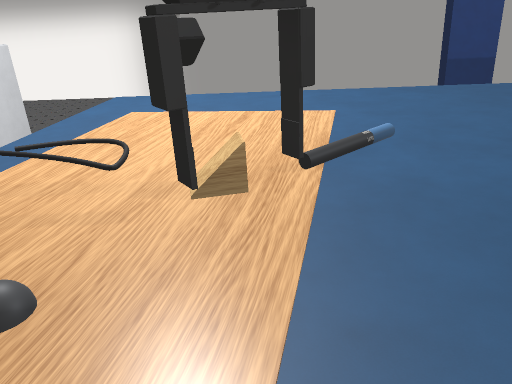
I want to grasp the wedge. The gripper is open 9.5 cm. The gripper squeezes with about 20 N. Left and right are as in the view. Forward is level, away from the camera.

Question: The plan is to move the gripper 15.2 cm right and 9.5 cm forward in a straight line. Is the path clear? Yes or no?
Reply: No
